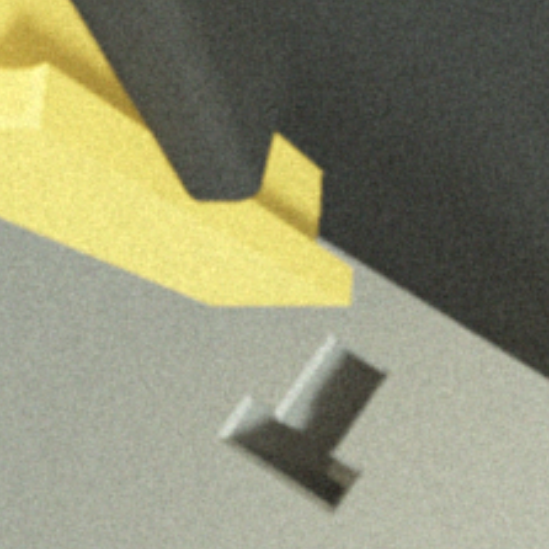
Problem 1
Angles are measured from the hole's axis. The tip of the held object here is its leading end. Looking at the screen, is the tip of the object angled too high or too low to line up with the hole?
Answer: Too high
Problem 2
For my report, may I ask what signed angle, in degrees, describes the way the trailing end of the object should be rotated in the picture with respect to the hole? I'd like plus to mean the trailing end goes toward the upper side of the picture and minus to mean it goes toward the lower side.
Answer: +6°
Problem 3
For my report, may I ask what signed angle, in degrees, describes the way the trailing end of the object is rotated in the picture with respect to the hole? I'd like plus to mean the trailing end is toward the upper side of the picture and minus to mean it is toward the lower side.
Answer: -6°
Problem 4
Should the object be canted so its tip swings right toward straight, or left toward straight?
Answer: Right
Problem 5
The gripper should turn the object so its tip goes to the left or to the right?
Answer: So the tip goes to the right.
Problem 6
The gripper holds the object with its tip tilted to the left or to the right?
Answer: The tip is tilted to the left.
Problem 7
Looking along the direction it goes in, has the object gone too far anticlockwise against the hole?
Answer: Yes
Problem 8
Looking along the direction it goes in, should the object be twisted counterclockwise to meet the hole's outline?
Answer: No.
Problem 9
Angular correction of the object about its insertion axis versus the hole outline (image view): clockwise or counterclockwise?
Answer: clockwise
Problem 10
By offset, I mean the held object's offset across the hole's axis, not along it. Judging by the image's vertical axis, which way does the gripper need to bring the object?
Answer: Down
